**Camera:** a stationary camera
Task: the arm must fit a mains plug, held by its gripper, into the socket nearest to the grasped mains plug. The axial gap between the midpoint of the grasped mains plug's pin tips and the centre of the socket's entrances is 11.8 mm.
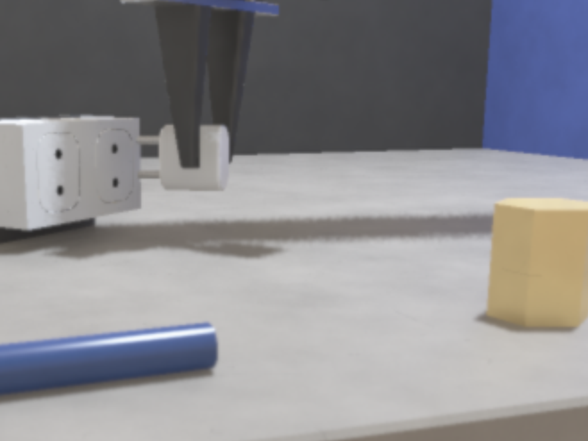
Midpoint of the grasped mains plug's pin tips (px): [137, 157]
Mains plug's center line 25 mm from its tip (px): [180, 158]
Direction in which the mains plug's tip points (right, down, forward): [-0.97, -0.06, 0.25]
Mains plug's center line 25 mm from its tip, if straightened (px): [174, 159]
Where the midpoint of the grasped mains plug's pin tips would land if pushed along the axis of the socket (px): [121, 156]
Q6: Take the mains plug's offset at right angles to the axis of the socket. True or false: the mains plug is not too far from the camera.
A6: False
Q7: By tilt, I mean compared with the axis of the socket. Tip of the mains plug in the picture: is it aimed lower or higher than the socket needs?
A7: lower
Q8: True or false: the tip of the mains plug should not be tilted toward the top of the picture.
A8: False
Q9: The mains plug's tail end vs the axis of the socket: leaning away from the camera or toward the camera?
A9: Away
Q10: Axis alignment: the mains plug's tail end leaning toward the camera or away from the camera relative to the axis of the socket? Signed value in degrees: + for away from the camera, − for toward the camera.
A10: 18
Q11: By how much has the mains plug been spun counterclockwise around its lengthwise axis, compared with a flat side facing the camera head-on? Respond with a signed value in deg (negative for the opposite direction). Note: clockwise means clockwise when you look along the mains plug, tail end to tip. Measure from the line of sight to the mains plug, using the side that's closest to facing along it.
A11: 5
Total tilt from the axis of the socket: 18 degrees
